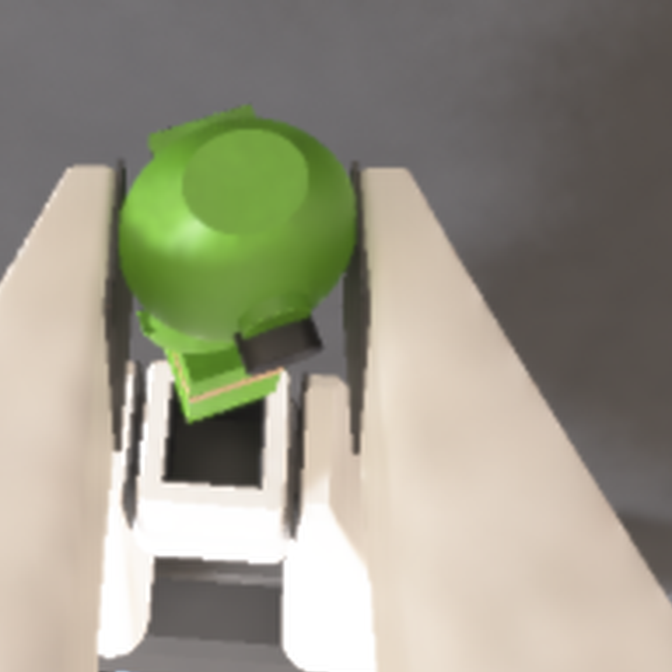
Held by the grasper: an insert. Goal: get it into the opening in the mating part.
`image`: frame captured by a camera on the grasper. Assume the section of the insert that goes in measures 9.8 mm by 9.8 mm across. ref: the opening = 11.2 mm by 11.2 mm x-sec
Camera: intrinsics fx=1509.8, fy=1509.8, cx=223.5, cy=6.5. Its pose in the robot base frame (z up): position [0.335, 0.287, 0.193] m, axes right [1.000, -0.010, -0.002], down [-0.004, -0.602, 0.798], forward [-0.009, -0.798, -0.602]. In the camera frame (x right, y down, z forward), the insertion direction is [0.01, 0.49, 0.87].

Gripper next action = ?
Swing the insert's rear end 3° left and 3° up in the image, pivoting on its tip. Turn it 23° clockwise, as seen from its rear end. Move the insert 2.1 mm down in the image. Then guide it straight in.

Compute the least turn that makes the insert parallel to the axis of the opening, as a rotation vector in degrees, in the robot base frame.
[-3, 0, 3]

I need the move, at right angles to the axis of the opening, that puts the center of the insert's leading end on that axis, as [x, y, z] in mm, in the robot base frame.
[-0.3, -0.3, 2.1]

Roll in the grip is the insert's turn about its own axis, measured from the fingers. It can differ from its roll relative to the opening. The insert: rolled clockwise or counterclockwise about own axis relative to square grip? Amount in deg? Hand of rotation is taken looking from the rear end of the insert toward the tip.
Counterclockwise, 20°
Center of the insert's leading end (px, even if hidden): (216, 364)
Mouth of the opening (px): (215, 434)
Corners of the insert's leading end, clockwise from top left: (161, 337), (243, 310), (272, 391), (189, 420)
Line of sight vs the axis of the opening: 14°

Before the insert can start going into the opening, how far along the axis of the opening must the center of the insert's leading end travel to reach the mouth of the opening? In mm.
Hard to tell when looking along the axis: probably 14 to 34 mm. A side view would help.
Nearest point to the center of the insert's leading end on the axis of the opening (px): (213, 384)
